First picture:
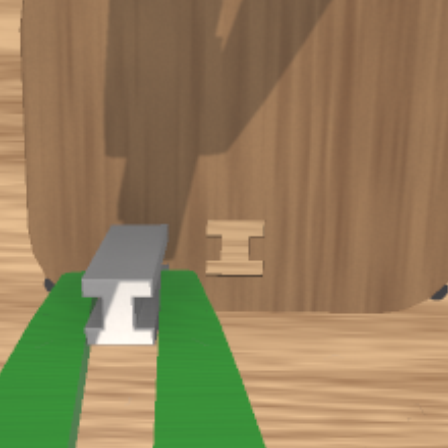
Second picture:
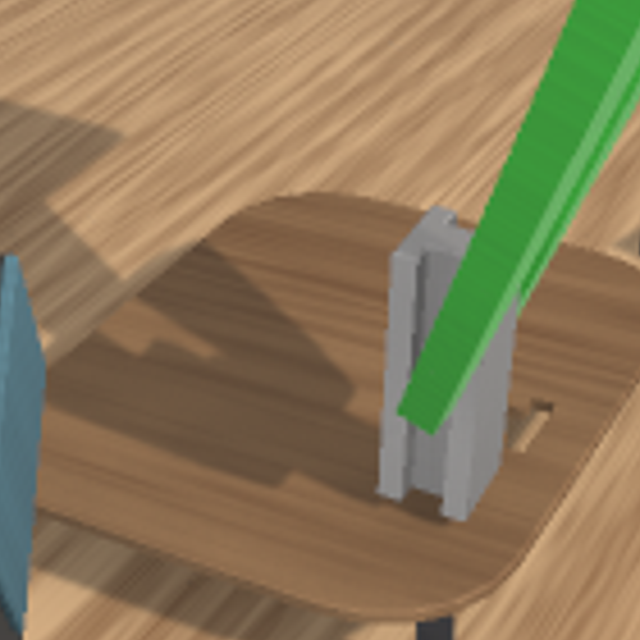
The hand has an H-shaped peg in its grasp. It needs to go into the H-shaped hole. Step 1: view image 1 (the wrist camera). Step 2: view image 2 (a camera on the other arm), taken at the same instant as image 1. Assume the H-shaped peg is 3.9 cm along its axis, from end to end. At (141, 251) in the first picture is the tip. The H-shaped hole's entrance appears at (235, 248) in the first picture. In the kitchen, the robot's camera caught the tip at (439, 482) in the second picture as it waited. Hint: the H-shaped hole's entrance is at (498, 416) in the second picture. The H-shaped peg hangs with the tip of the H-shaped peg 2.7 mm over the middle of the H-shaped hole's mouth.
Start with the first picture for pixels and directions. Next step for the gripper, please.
Swing the H-shaped peg's rear end 2° right and 4° toward the top of the picture, pivoting on its tip. Shift the H-shaped peg 21.4 mm right. Then guide it straight in.

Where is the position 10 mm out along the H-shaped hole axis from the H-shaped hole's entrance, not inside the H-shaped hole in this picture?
(237, 258)

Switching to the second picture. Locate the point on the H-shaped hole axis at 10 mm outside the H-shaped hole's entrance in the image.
(501, 359)

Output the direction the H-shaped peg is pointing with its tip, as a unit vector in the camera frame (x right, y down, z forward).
[-0.01, 0.83, 0.56]

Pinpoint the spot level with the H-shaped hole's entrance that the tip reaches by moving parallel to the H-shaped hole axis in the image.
(438, 498)

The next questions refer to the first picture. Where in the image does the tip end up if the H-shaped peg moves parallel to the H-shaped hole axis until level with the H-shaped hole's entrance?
(141, 248)

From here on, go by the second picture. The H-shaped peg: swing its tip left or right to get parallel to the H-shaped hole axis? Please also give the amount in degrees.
3° right

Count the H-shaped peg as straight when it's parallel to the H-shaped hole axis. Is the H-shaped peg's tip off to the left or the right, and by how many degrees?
The left, 3°
